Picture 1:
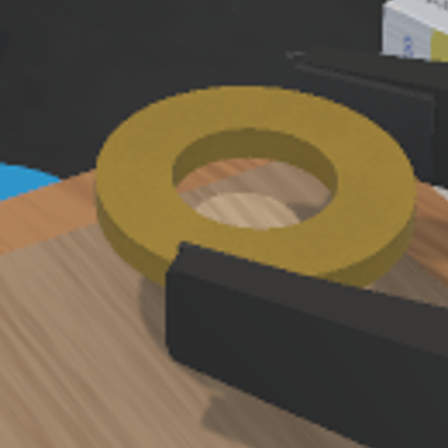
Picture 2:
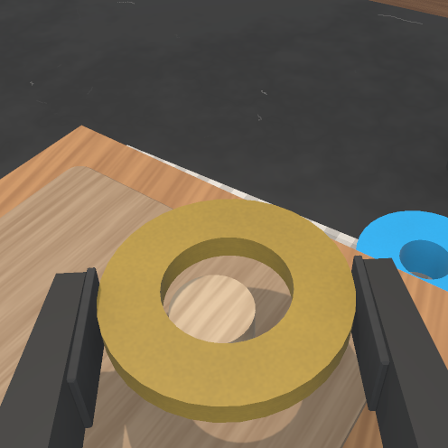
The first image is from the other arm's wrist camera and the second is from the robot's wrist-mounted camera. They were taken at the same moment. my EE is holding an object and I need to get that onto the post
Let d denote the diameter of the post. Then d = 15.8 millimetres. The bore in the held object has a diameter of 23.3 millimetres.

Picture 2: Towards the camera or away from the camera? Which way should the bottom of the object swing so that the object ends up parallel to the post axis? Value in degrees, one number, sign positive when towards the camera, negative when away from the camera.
0
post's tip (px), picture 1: (244, 226)
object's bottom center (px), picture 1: (253, 206)
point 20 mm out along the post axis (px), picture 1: (247, 107)
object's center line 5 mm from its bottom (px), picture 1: (254, 177)
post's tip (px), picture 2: (212, 308)
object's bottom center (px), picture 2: (227, 304)
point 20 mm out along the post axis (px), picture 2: (206, 231)
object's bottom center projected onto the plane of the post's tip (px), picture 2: (228, 309)
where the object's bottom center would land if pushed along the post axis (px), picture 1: (253, 215)
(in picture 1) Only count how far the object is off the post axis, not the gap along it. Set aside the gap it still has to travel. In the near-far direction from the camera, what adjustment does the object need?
Move it nearer the camera.
